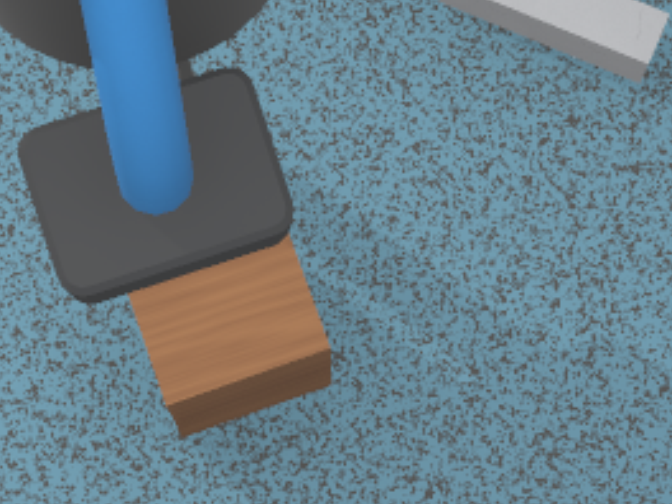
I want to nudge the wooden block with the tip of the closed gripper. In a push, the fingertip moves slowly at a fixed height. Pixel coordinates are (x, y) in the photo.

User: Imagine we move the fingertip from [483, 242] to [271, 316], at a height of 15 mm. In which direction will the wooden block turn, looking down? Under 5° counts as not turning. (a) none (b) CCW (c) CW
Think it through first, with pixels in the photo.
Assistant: In the photo, it goes mostly left.
The center of mass is at [228, 323]. Projected to the push's height, it's at [229, 330].
The push's line passes through the center of mass.
Pushing left, through the center of mass, slides it with almost no turn.
Answer: a
